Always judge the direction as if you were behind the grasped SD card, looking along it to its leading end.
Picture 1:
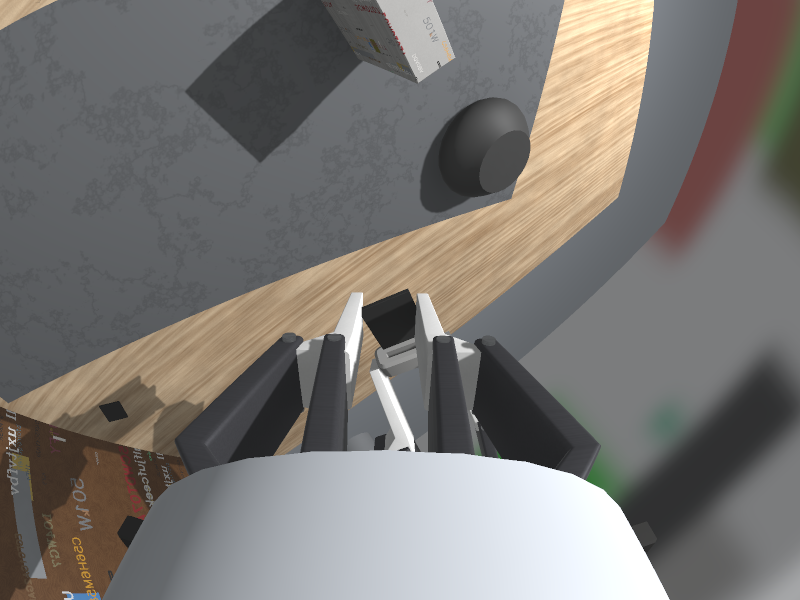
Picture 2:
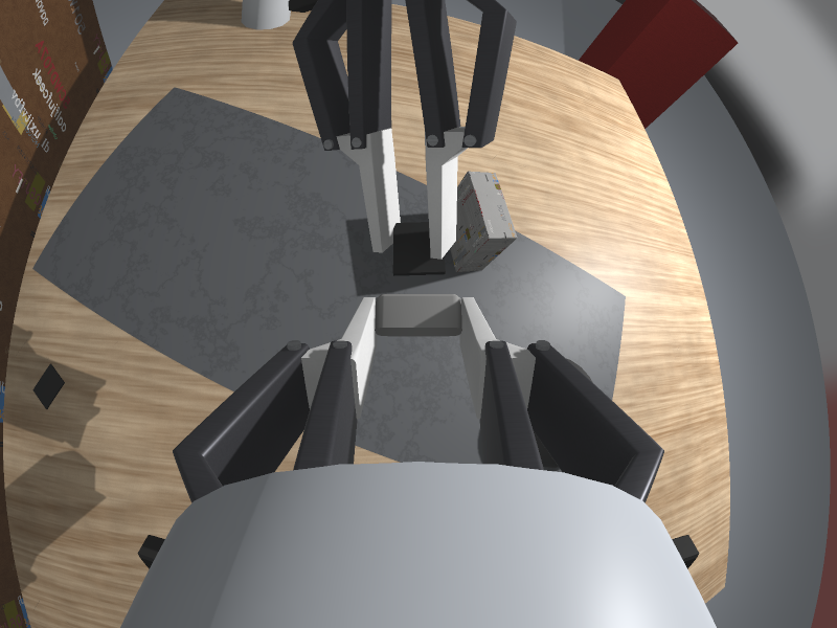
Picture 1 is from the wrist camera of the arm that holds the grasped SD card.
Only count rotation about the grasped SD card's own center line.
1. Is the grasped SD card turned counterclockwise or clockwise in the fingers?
counterclockwise
